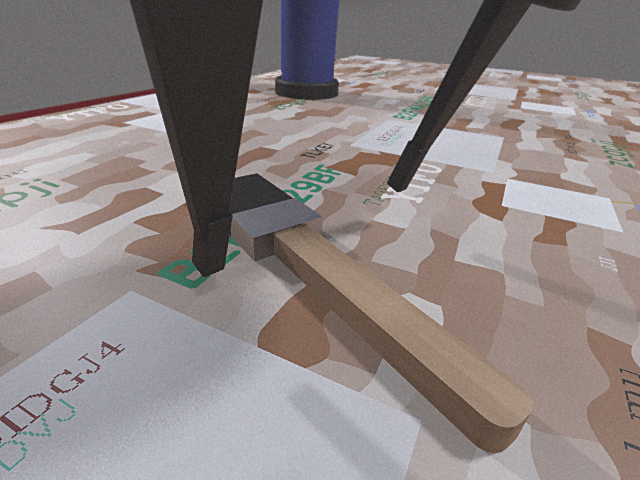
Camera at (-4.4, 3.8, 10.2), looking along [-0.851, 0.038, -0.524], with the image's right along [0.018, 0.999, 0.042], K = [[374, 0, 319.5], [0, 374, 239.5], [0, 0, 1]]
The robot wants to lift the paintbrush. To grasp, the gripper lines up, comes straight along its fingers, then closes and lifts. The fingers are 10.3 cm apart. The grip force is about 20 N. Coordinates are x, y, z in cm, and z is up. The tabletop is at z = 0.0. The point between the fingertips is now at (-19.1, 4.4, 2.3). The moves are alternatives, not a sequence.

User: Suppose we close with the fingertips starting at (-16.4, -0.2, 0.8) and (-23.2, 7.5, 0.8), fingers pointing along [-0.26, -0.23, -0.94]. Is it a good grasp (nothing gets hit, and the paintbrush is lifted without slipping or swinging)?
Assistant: Yes.

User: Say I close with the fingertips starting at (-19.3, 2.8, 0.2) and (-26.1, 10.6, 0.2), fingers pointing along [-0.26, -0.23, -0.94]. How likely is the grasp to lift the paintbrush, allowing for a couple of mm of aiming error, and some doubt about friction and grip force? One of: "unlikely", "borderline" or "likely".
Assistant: unlikely

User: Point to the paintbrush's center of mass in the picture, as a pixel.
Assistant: (297, 245)

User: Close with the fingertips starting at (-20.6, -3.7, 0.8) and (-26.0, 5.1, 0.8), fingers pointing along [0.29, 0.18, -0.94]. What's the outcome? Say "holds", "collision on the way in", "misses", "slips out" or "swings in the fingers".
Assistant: holds

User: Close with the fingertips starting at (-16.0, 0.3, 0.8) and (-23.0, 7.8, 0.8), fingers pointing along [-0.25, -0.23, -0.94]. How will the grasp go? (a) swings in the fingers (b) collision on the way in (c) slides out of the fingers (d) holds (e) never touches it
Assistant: d

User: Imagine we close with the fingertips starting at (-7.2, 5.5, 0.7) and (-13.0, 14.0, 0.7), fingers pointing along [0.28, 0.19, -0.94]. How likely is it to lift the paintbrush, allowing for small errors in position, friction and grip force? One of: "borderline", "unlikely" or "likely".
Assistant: borderline
